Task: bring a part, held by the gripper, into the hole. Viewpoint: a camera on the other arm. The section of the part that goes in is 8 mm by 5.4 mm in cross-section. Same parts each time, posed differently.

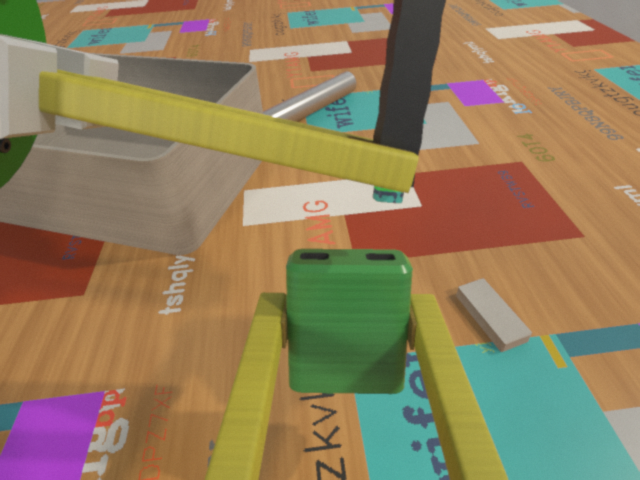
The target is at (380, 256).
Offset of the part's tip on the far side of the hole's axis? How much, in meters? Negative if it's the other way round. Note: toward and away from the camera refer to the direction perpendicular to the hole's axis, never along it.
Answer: -0.0014
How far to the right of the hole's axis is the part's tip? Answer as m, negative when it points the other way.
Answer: 0.0011

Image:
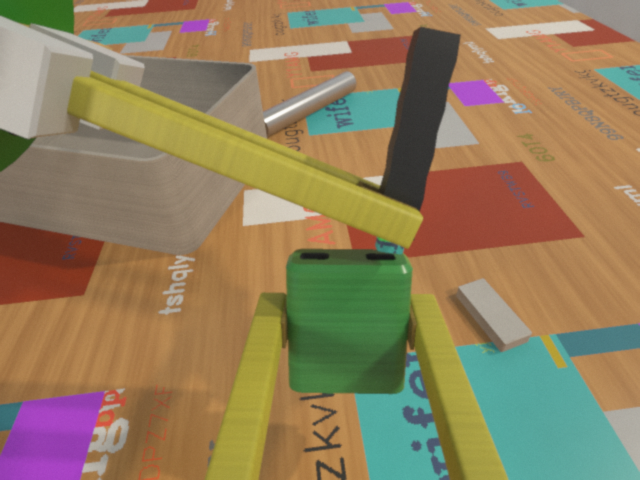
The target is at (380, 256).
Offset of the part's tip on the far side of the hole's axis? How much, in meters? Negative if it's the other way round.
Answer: -0.0001
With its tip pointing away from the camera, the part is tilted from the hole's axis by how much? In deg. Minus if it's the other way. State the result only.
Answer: -2
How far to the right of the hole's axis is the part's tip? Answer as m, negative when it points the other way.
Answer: 0.0023

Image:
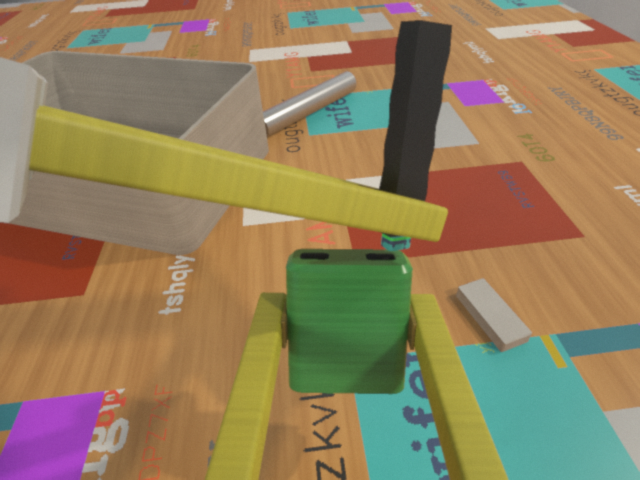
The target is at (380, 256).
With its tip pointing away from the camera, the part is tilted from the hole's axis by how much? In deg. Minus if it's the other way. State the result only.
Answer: 3
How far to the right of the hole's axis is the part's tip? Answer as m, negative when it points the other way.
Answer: 0.0042

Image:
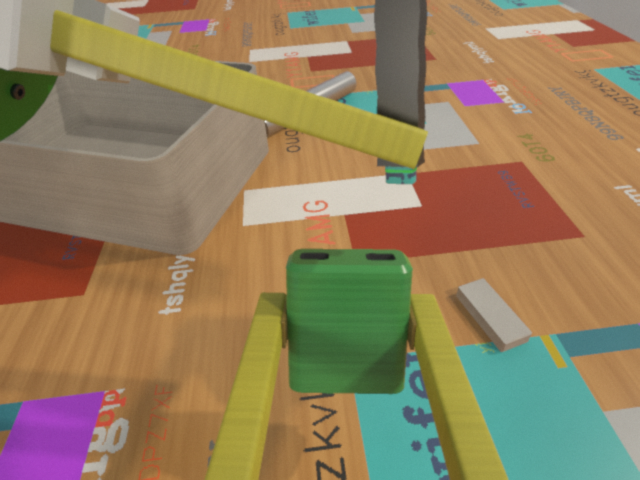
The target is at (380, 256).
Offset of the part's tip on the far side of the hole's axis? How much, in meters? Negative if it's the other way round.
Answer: -0.0008
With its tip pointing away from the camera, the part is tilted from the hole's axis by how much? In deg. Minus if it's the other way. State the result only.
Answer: 2
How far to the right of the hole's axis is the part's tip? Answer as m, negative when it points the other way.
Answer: 0.0048

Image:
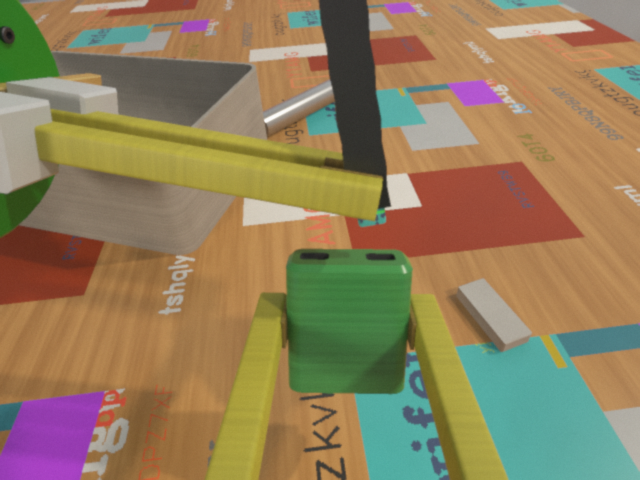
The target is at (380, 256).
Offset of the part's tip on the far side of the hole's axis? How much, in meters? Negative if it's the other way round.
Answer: -0.0013
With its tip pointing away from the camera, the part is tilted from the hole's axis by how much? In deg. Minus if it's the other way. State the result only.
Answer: 7
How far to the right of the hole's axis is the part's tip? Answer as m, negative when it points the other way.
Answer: -0.0029

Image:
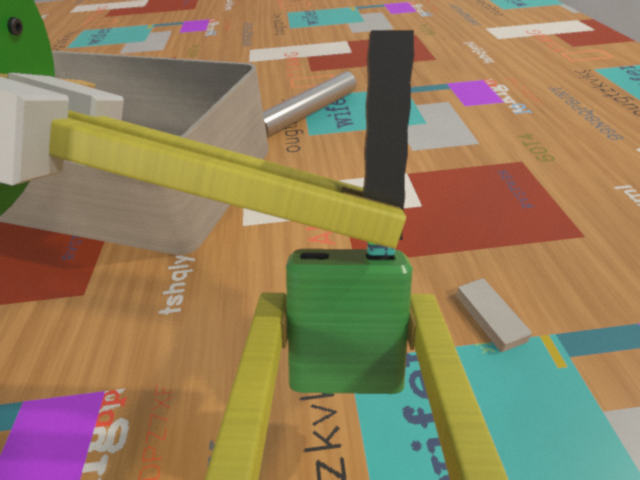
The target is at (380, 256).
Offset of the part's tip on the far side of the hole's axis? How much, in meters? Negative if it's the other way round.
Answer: 0.0000
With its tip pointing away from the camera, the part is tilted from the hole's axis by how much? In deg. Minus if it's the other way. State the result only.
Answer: 0
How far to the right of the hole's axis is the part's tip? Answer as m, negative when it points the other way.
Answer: 0.0000

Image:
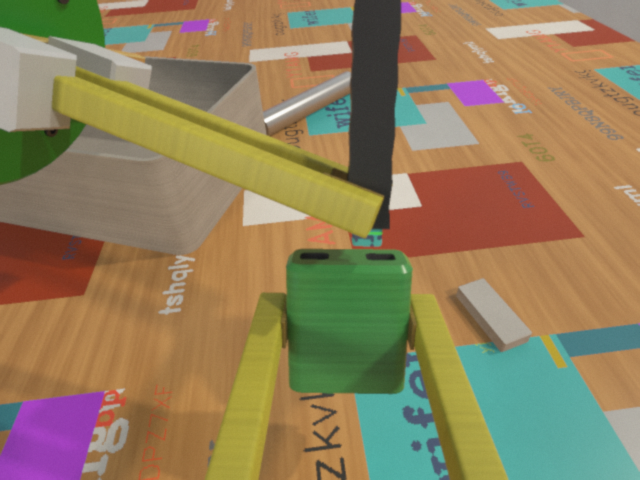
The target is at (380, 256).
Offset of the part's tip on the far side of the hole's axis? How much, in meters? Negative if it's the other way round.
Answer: -0.0100
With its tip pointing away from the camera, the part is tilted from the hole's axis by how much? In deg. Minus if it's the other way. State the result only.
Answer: -3
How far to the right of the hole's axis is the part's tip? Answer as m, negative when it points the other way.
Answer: -0.0041

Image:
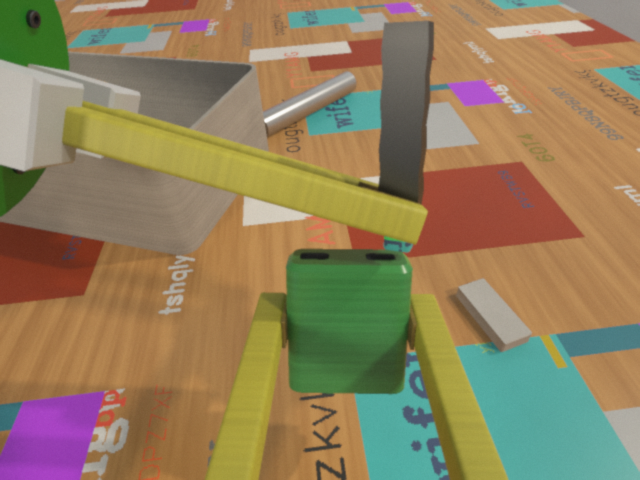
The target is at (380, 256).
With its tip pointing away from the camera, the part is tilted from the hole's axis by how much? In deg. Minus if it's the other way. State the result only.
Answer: 6
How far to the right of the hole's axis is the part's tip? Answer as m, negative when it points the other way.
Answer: 0.0051
